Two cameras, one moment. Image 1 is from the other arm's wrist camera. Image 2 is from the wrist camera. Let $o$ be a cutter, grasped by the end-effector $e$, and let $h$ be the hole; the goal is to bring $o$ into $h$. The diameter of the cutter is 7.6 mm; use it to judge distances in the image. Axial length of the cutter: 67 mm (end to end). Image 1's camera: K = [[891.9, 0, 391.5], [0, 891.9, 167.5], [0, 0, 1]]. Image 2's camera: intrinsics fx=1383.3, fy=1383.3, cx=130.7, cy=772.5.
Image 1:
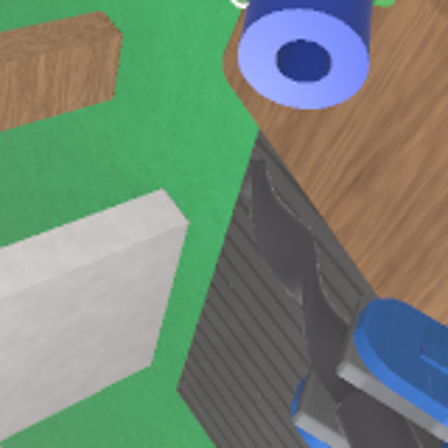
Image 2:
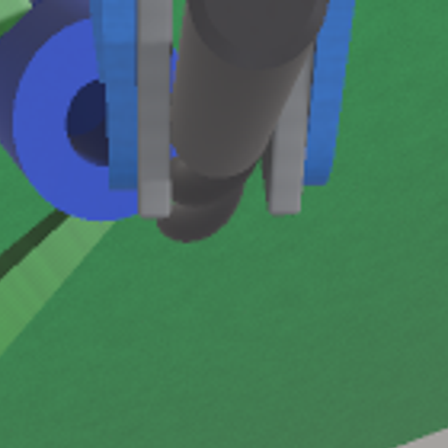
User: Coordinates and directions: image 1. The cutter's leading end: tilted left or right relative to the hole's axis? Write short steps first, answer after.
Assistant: Leading end at [254, 177]
30 mm back along its center line: [338, 349]
If it were straight, that would be at [224, 363]
The difference has a component of 111.2 px right
At about 8.21 px/mm, that's 111.2 / 8.21 = 13.5 mm
Its tail end leans asin(13.5 / 30) = 27° that way, so its leading end points left
Answer: left
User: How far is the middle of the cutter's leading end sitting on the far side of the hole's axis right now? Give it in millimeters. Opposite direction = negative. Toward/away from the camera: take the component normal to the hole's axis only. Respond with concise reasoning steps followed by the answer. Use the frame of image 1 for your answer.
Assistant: Image 1: leading end at [254, 177], hole at [303, 61]
Image 2: leading end at [192, 213], hole at [106, 122]
Let g be the gap along the axis, d the offset away from image 1's camera, and s the offset to the right in image 1
s ≈ -4.7 mm
In image 1 it looks 17.2 mm out along the axis: 0.66 g + 0.75 d + 0.02 s = 17.2
In image 2 it looks 0.9 mm across the axis (down is positive): -0.91 d - 0.42 s = 0.9
Solving: g = 24.9 mm, d = 1.2 mm
Answer: 1.2
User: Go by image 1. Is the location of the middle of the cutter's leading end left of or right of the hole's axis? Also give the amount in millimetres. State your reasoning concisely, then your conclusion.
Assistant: Leading end at [254, 177], hole at [303, 61]
Gap along the axis ≈ 24.9 mm
Pushed straight in, it lands at [273, 62]
Its miss has a component of 29.5 px left
Scale that way ≈ 6.24 px/mm
Offset = 29.5 / 6.24 = 4.7 mm
Answer: 4.7 mm left
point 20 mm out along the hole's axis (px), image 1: [291, 151]
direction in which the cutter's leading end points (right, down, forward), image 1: [-0.43, -0.71, 0.56]
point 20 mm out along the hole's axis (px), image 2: [151, 163]
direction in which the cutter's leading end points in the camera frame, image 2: [-0.01, -0.22, 0.98]
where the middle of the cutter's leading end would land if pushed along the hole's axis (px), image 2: [132, 157]
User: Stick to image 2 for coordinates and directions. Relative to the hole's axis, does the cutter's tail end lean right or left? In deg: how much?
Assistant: 12 degrees left
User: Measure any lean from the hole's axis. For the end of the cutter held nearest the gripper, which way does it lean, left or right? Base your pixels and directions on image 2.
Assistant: left
